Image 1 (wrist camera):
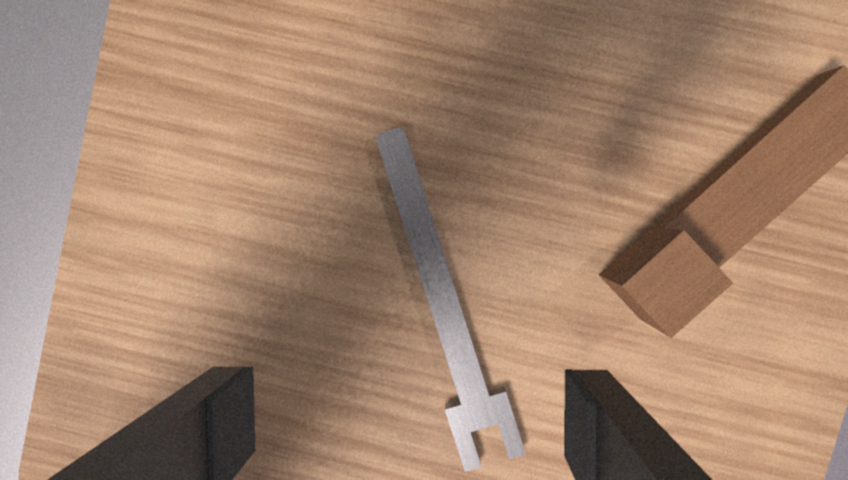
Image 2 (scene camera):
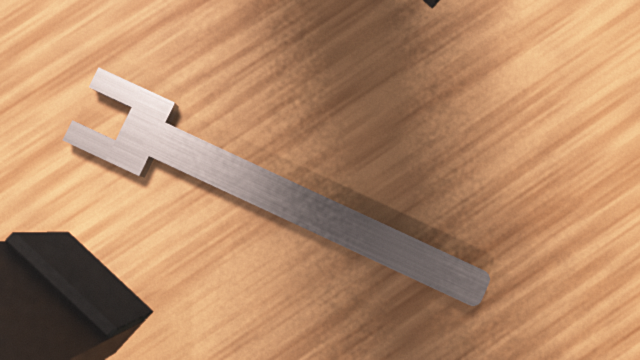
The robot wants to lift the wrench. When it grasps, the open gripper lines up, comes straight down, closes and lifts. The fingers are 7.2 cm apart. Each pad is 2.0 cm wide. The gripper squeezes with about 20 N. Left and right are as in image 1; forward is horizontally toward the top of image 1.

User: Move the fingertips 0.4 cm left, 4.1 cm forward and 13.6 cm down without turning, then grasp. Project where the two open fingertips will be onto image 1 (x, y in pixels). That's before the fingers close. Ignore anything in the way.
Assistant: [346, 220] and [497, 219]

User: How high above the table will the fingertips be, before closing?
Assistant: 0.4 cm

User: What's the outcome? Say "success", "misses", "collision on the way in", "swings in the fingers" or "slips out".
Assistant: success
